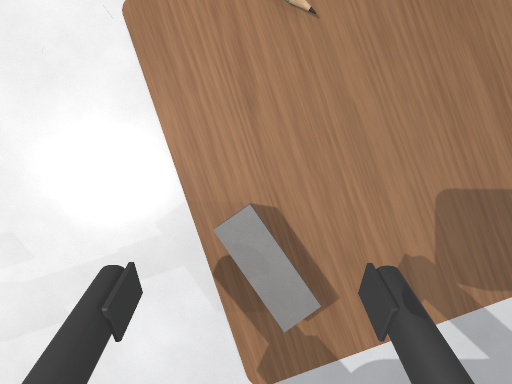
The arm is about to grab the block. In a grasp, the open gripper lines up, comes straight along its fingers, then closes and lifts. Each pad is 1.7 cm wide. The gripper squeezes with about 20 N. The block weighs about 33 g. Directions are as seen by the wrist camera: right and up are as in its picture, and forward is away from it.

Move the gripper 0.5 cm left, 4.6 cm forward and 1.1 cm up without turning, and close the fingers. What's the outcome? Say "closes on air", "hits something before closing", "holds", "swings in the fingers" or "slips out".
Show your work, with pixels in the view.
Open fingertips: (166, 231) and (320, 232)
Their height above the table: 0.9 cm
Way in: clear.
The fingers overlap it by 2.2 cm from their tips.
Width at the pads: 3.7 cm
Once gripped, the pads press on it head-on.
Weight: about 33 g
Center of mass: (265, 262)
The pads can hold that.
Answer: holds

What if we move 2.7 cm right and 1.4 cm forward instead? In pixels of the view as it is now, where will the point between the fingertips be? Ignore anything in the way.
(310, 267)

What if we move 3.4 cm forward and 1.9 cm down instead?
(252, 291)

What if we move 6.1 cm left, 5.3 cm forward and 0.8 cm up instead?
(153, 234)
